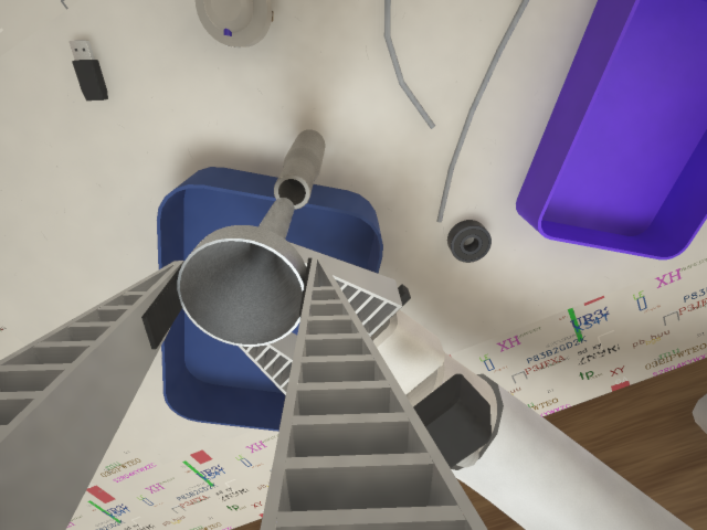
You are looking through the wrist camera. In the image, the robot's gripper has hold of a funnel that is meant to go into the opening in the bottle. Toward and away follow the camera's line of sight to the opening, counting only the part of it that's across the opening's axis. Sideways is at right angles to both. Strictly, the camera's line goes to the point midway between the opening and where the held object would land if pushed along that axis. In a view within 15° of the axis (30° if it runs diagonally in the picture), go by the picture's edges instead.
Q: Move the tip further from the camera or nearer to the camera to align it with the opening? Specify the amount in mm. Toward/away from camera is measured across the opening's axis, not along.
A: nearer, 3.7 mm

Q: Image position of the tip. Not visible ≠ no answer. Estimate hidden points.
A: (283, 207)

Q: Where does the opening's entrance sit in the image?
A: (292, 192)

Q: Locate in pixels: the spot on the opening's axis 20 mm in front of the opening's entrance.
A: (287, 205)

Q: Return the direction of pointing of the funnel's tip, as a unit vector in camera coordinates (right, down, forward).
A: [0.00, -0.47, 0.88]

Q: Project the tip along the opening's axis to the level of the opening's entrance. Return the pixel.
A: (287, 197)

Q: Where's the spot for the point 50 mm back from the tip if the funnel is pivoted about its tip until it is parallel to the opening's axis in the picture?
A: (265, 252)
